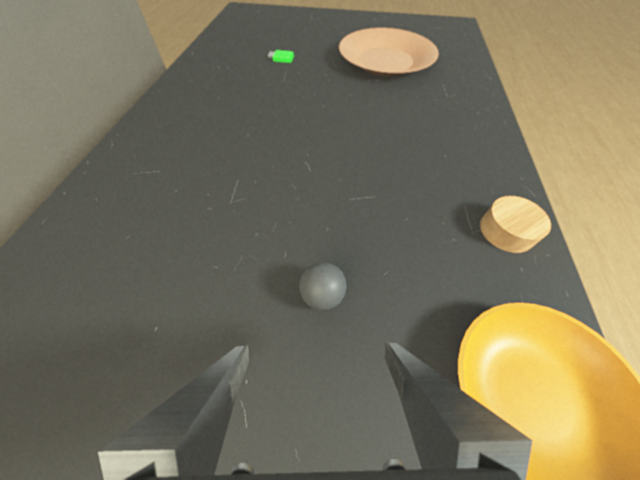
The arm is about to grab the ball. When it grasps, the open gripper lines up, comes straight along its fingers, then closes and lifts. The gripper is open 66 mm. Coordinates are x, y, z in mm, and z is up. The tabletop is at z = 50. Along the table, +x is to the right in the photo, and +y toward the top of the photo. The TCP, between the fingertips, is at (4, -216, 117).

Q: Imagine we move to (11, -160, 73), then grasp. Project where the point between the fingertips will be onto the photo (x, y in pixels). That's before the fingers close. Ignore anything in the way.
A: (328, 283)

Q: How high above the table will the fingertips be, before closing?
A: 23 mm

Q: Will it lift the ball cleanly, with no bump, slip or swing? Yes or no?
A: Yes
